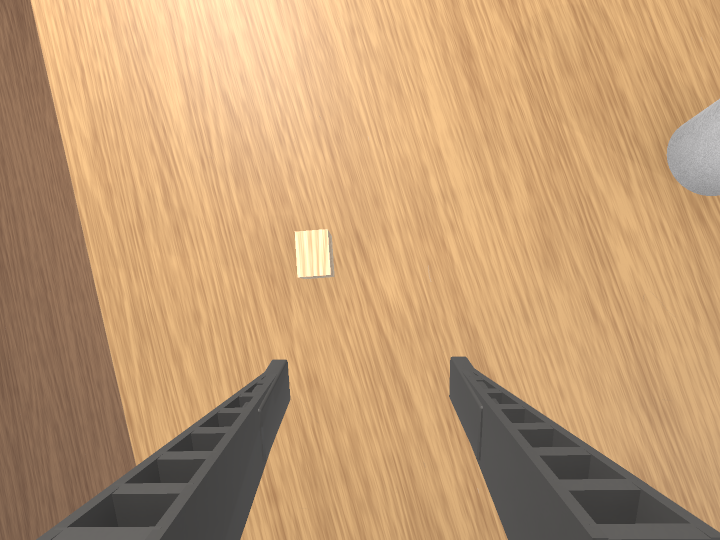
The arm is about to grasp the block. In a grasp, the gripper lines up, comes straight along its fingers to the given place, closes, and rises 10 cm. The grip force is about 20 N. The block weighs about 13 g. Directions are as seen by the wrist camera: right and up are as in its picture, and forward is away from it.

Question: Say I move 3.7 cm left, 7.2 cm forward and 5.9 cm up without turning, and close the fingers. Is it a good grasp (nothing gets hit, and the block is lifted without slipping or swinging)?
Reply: No.

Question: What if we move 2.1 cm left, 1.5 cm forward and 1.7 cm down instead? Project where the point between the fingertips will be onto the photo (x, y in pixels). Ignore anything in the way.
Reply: (325, 402)

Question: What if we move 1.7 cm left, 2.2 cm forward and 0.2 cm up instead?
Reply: (335, 360)

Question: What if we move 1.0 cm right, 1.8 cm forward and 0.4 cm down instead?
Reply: (387, 373)

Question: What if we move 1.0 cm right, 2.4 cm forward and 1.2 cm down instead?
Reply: (387, 385)

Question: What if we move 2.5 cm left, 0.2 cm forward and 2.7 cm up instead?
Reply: (312, 318)

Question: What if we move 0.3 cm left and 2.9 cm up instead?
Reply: (361, 314)

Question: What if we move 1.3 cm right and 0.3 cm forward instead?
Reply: (398, 376)
